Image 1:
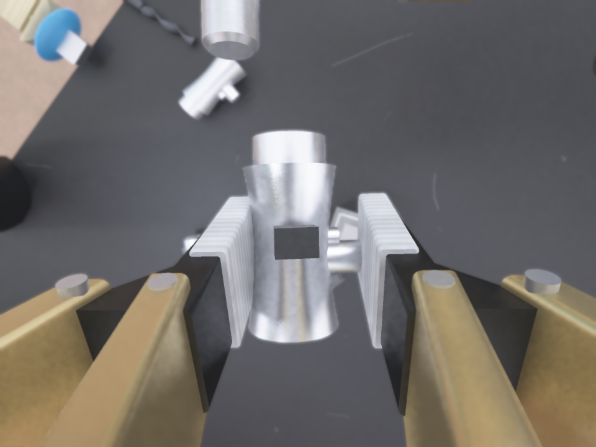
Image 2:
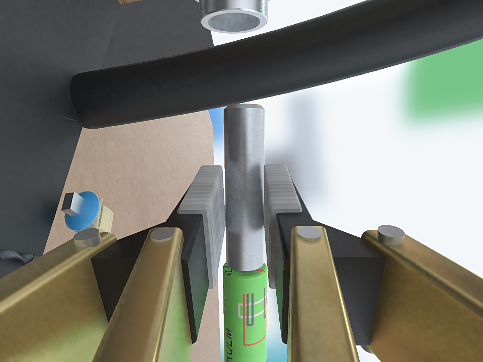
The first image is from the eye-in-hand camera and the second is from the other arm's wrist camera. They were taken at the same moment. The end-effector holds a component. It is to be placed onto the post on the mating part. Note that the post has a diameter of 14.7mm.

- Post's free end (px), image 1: (231, 51)
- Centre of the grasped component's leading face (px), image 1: (288, 137)
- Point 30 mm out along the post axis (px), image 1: (232, 166)
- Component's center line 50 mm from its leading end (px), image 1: (293, 318)
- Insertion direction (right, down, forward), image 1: [0.00, -1.00, -0.06]
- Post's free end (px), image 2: (244, 105)
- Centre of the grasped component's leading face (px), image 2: (234, 23)
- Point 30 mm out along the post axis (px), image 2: (243, 13)
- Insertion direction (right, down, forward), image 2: [0.01, 0.98, 0.17]
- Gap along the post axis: 22.0 mm
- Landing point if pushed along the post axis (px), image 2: (234, 100)
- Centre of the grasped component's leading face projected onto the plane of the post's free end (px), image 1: (288, 54)

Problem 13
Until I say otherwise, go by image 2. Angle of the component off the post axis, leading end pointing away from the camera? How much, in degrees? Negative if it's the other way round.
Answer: 1.1

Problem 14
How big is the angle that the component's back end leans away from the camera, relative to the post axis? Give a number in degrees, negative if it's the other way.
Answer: -1.1

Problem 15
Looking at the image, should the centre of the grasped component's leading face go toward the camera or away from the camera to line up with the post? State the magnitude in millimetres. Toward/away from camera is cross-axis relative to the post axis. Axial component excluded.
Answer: Away, 14.7 mm

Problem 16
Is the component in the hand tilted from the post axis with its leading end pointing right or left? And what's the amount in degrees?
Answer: Right, 0.7°
